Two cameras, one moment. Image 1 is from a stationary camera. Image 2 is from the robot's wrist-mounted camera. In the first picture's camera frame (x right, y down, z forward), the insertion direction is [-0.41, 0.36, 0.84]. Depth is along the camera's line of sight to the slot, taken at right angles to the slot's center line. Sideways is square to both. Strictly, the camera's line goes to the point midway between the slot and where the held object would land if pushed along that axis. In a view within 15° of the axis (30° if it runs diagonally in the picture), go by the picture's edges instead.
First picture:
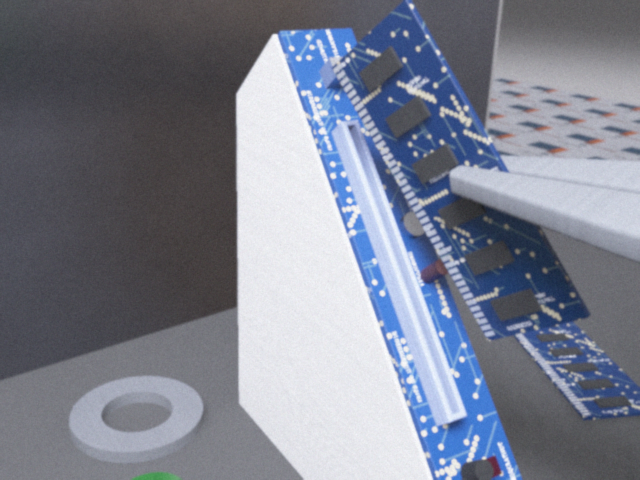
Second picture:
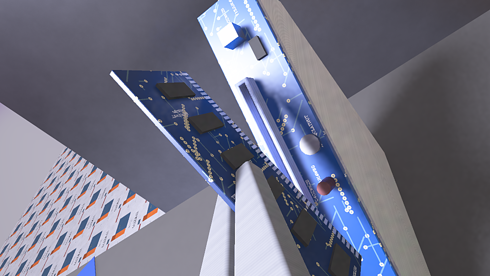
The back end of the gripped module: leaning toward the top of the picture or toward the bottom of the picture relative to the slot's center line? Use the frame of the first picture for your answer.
down

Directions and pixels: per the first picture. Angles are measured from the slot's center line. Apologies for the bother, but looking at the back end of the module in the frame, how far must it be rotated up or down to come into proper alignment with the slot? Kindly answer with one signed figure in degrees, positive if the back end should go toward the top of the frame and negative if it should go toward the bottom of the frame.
+7°

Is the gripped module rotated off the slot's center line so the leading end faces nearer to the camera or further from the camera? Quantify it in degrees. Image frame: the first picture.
0°

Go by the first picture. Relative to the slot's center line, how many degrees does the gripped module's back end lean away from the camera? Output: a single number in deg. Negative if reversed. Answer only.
0

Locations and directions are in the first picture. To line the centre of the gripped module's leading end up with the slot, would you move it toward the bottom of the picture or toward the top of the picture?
down

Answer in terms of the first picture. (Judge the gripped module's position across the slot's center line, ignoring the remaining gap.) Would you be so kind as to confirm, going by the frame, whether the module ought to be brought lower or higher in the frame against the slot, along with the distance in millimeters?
Lower, 11.7 mm

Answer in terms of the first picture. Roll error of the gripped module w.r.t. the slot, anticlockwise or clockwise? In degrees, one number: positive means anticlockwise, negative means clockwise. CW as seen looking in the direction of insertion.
17

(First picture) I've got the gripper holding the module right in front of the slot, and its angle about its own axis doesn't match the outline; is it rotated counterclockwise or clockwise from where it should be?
It's rotated 17° counterclockwise from where it should be.

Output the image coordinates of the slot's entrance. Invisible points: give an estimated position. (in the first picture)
(401,262)

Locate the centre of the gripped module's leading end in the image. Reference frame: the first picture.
(411,203)

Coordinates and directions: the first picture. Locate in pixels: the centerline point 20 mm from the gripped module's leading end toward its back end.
(456,180)

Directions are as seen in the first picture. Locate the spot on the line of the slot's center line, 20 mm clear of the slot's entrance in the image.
(439,236)

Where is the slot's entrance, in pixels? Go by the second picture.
(291,187)

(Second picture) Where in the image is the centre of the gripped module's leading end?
(267,160)

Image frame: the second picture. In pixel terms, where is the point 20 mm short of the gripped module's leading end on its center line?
(246,176)

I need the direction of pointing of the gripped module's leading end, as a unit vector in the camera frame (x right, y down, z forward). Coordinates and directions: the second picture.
[0.37, -0.18, 0.91]

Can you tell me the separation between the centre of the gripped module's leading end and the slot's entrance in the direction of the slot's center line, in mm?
11.8 mm

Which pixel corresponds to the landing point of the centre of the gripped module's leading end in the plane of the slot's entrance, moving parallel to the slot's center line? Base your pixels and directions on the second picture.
(279,155)

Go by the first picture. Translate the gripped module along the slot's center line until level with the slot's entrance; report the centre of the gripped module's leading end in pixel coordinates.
(390,219)
